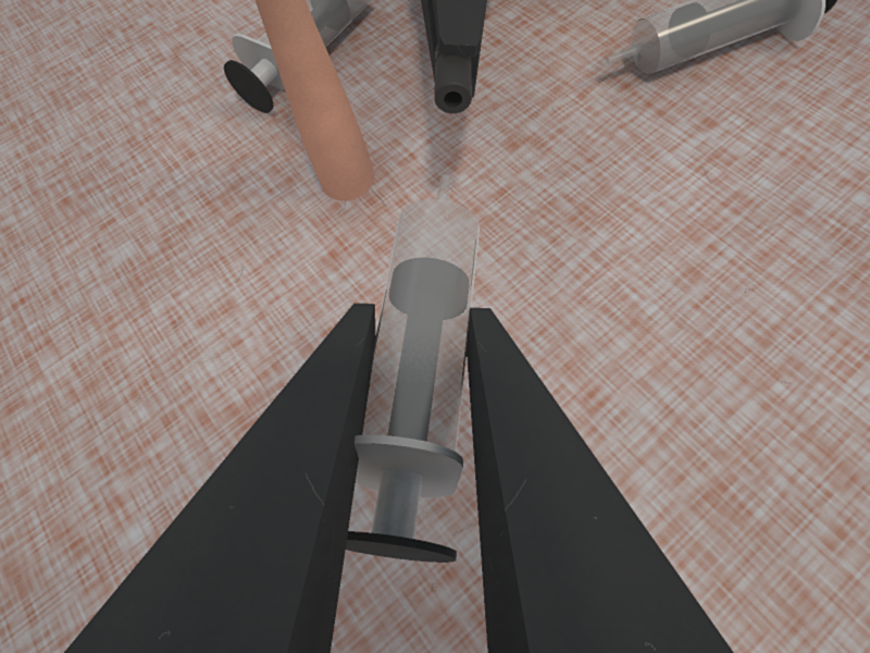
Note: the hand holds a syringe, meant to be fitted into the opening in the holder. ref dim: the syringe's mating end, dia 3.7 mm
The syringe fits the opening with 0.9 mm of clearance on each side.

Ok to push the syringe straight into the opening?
Not yet. Tilt the syringe's rear end 6° to the right, pivoting on its leading end. Shift the syringe 1.7 mm to the right and 3.0 mm nearer to the camera. Then guide it straight in.
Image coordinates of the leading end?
x=446, y=178
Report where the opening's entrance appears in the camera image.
x=453, y=99
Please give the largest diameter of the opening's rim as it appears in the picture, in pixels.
19 px
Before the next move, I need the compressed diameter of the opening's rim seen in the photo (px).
15 px
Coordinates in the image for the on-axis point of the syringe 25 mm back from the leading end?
x=435, y=250
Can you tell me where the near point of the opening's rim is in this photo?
x=453, y=91
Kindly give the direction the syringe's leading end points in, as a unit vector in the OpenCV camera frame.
[0.12, -0.87, 0.47]
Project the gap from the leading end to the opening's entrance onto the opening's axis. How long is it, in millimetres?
28.6 mm
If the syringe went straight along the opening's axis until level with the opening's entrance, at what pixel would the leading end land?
x=447, y=107
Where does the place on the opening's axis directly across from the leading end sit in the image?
x=452, y=170
